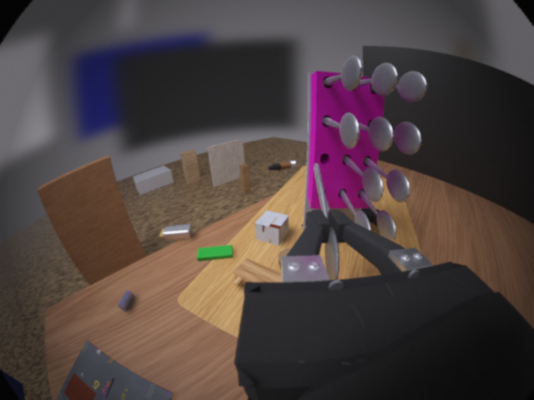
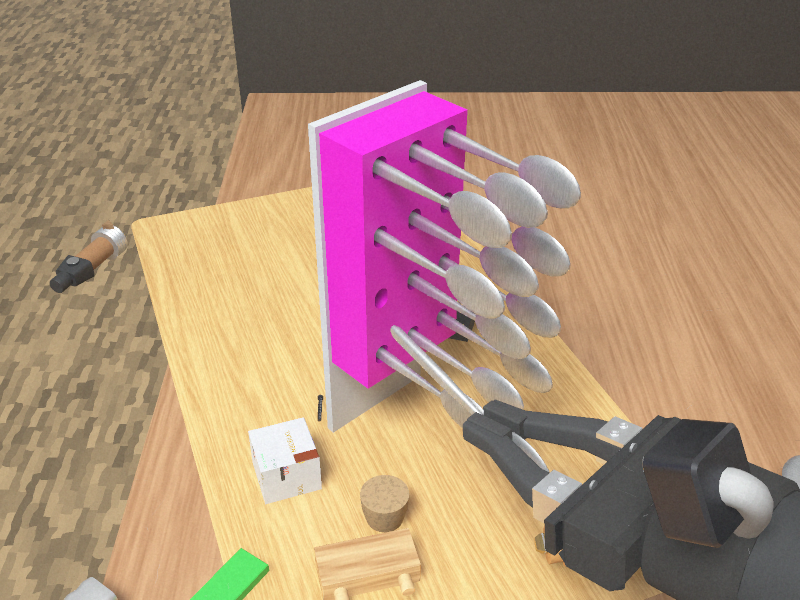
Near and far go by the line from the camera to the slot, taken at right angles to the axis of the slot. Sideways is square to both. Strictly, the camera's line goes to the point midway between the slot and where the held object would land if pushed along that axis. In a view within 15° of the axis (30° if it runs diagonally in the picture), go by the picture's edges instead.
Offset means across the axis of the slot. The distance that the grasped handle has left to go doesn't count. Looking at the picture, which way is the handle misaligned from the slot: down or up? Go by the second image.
Down

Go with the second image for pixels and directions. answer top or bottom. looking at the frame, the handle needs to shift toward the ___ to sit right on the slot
top

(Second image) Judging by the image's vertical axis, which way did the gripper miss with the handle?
Down

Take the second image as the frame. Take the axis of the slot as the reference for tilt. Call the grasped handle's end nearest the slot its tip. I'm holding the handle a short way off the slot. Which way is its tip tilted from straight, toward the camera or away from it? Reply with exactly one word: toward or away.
toward

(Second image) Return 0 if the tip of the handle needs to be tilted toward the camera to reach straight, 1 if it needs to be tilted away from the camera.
1

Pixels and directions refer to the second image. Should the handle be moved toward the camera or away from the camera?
away from the camera

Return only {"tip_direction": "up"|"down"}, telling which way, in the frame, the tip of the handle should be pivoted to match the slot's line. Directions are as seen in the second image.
{"tip_direction": "down"}

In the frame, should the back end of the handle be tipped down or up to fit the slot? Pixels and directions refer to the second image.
up

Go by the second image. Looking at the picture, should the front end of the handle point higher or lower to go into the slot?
lower
